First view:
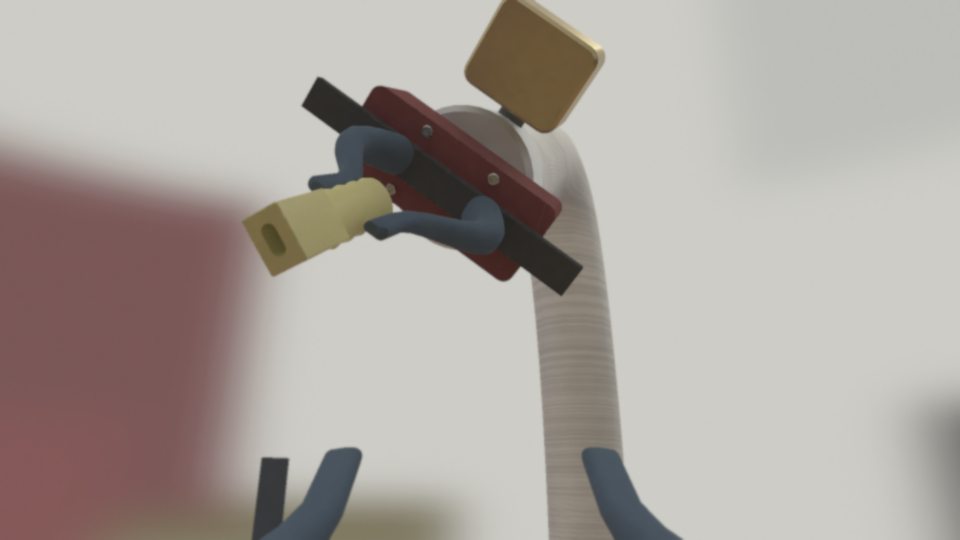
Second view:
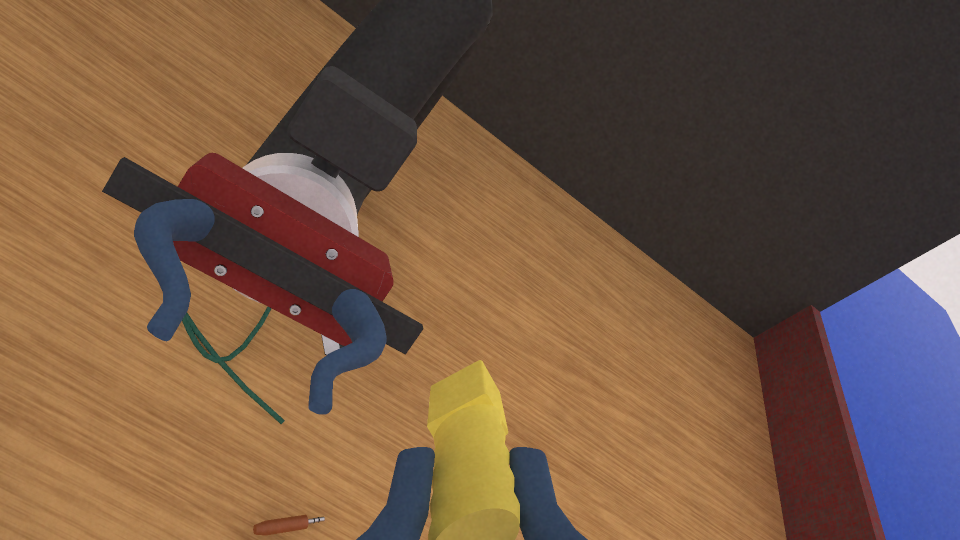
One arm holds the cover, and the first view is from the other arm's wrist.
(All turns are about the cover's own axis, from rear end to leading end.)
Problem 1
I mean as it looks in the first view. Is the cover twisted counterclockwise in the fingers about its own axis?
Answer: no
